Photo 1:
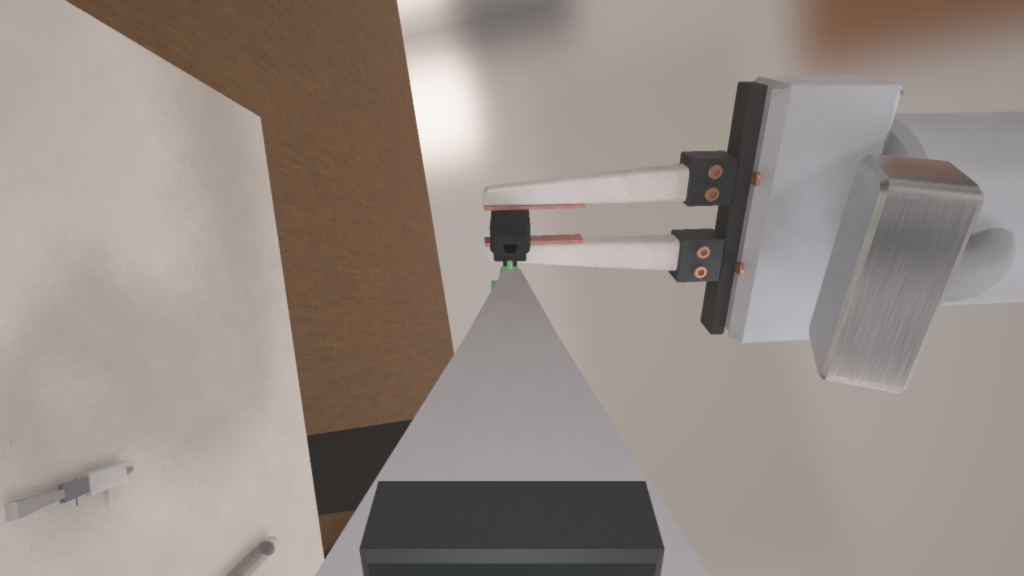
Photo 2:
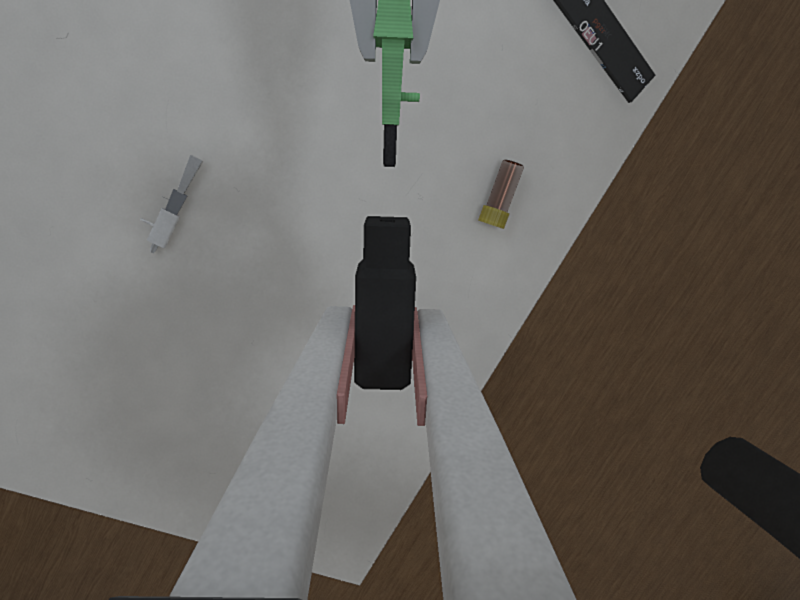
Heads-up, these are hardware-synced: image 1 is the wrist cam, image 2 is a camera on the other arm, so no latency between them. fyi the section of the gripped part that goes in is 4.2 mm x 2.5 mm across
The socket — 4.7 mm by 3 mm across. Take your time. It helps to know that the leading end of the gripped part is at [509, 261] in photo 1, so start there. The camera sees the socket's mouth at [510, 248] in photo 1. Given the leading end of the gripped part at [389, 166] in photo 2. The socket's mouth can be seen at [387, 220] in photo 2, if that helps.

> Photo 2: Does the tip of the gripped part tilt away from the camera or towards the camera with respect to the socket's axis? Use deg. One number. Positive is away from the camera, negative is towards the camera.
0
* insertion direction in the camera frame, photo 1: [0.00, -0.43, 0.90]
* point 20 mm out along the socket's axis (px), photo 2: [390, 112]
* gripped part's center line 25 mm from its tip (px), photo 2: [393, 20]
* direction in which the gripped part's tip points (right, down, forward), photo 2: [-0.04, 0.95, 0.31]
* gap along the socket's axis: 10.3 mm
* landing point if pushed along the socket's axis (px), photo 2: [387, 220]
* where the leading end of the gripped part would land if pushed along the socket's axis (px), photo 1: [510, 248]
